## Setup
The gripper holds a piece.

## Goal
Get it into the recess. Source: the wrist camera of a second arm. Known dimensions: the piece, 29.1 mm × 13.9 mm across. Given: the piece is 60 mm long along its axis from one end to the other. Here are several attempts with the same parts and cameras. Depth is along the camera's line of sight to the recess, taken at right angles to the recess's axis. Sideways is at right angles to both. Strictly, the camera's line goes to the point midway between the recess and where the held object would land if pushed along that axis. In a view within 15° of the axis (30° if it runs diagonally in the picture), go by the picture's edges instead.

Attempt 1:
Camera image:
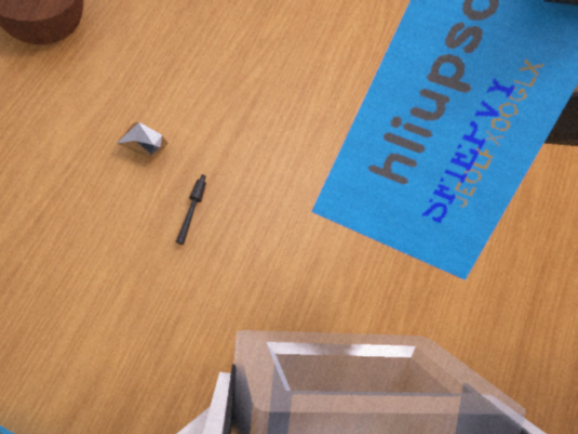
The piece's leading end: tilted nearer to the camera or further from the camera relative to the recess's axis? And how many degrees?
Nearer, 7°
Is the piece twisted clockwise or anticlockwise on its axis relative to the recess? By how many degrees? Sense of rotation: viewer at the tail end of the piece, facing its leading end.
Clockwise, 25°
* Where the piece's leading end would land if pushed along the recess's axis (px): [364, 359]

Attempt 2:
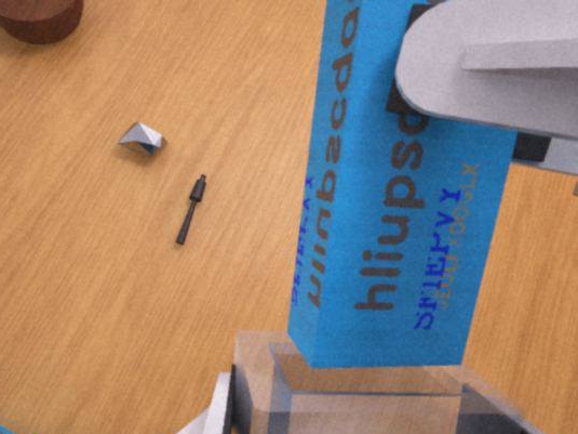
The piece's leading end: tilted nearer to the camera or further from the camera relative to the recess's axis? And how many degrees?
Further, 2°
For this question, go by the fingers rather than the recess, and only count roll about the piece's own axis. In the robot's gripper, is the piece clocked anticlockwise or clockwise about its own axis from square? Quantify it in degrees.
Anticlockwise, 28°
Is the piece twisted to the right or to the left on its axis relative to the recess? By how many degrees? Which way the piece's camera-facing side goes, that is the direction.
Right, 5°
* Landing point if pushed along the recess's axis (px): [365, 372]

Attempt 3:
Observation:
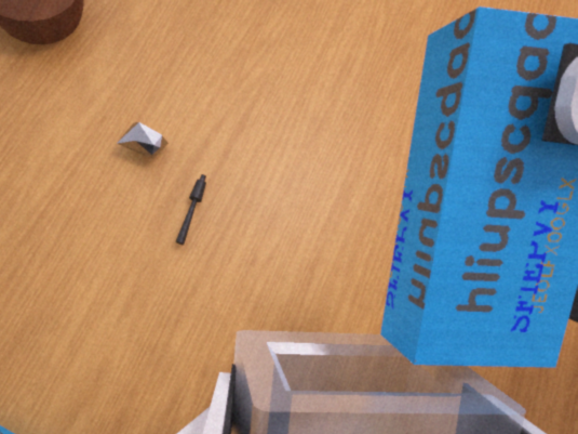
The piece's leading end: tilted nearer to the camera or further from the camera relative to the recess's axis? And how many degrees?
0°
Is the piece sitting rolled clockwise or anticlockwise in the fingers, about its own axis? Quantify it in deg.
Clockwise, 10°
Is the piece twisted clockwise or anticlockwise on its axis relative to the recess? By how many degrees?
0°
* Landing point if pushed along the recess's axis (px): [458, 367]

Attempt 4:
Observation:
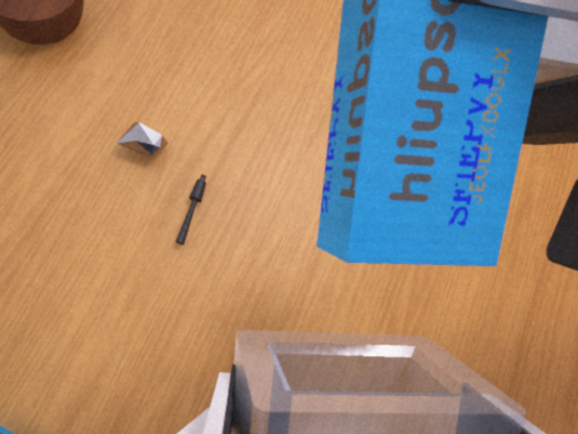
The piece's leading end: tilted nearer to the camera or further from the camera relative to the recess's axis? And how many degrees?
0°
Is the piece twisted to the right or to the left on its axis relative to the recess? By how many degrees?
Right, 4°
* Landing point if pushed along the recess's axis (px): [383, 366]

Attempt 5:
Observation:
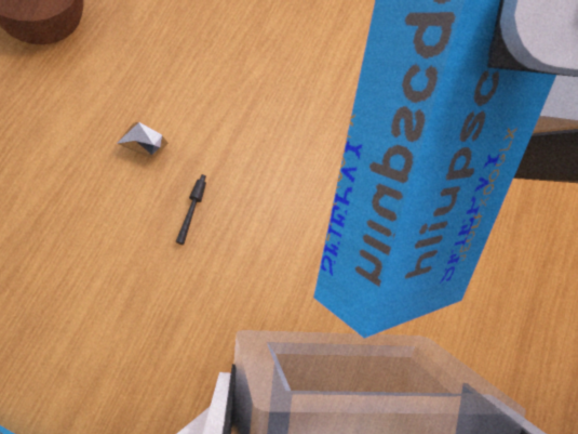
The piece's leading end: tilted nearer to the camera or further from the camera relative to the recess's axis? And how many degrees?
Further, 15°
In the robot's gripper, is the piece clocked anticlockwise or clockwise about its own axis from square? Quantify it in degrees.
Anticlockwise, 26°
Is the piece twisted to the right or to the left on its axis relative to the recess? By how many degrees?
Right, 26°
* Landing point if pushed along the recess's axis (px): [379, 357]

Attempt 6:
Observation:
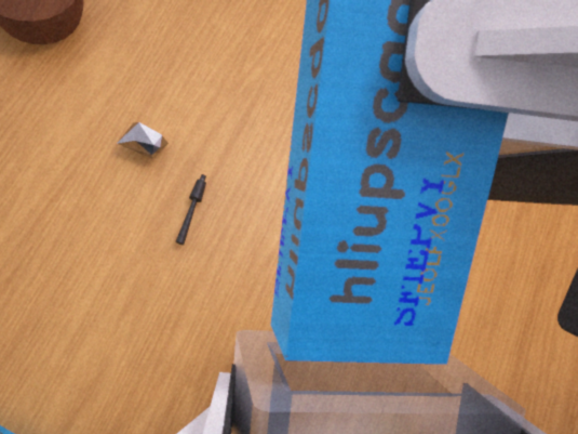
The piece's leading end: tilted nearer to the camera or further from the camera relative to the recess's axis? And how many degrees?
Further, 3°
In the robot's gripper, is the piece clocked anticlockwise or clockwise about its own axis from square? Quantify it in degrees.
0°
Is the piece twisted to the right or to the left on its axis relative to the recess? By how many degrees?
0°
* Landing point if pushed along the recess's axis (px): [348, 375]

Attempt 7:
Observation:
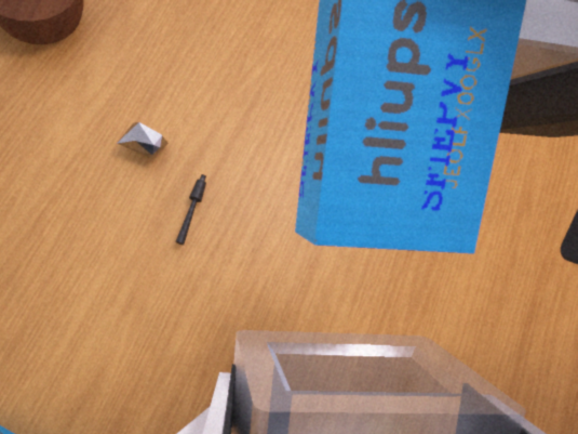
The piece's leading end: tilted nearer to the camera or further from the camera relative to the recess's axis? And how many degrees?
0°
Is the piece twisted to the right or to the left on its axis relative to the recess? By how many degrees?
0°
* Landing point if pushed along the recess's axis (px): [359, 365]

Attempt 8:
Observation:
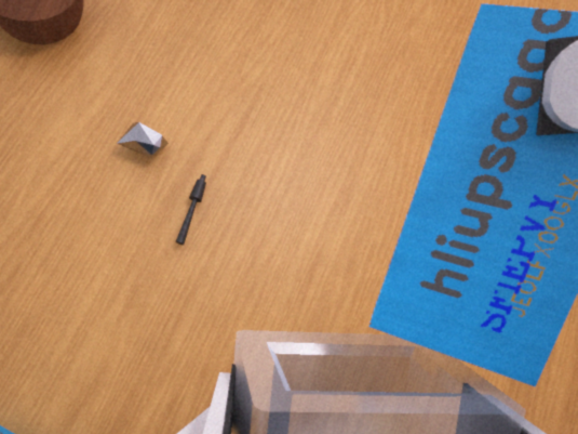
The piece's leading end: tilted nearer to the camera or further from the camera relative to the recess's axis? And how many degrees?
Nearer, 5°
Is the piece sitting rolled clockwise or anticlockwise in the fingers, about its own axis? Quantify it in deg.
Clockwise, 11°
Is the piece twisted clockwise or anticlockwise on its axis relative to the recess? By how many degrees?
Clockwise, 28°
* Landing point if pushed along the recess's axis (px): [438, 368]
